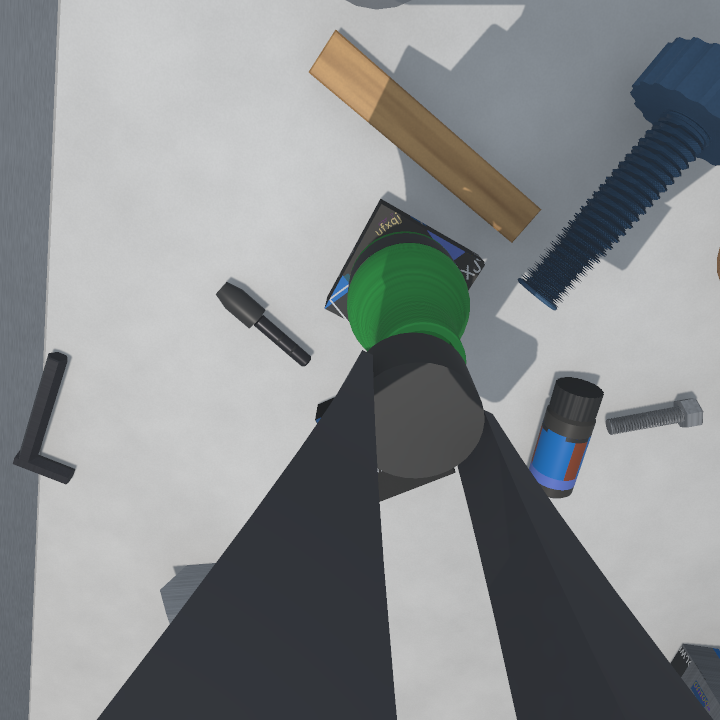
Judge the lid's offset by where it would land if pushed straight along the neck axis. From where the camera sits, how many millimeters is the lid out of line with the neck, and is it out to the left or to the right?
3.7 mm, to the left
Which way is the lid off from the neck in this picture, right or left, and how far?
Left, 3.7 mm
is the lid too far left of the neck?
yes
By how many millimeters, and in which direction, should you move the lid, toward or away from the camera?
2.7 mm away from the camera
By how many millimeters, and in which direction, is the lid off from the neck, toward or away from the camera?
2.7 mm toward the camera
